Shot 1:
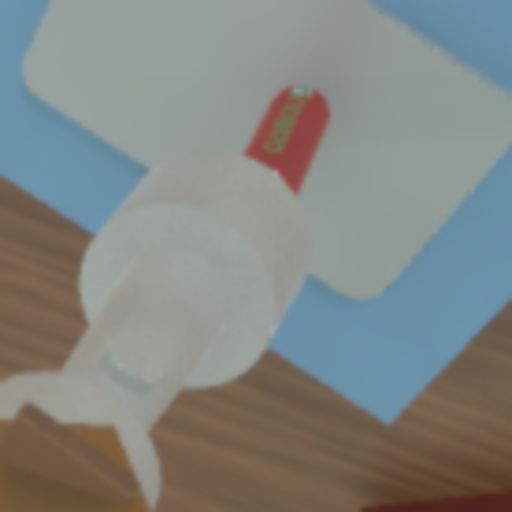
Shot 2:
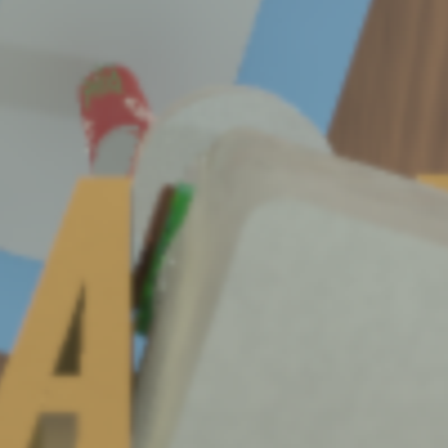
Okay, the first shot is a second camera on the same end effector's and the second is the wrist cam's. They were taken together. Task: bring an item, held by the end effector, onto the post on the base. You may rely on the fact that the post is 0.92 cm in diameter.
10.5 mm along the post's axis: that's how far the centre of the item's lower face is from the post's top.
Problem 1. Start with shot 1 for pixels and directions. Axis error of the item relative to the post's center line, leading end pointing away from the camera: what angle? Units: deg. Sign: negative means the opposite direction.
-4
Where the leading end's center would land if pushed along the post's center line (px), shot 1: (235, 202)
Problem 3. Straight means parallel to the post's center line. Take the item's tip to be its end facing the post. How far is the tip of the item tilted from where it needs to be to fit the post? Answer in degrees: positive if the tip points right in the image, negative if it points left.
+4°
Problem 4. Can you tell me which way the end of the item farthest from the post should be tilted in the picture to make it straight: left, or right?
Right
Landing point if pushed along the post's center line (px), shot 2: (217, 161)
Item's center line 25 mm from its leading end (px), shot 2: (247, 219)
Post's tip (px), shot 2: (133, 171)
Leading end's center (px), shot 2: (229, 181)
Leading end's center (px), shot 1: (215, 241)
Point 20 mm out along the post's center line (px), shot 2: (147, 214)
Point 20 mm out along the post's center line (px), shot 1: (181, 361)
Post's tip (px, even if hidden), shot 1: (220, 278)
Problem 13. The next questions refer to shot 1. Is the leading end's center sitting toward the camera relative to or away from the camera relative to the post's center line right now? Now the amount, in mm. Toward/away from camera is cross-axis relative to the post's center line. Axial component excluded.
9.2 mm toward
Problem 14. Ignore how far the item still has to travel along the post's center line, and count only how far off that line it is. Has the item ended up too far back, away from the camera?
No
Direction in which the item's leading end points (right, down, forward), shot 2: [-0.03, -0.16, 0.99]
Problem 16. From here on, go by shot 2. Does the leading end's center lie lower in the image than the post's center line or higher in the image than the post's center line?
Higher
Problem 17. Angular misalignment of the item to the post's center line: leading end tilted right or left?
Right
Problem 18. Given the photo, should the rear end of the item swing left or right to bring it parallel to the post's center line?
Right
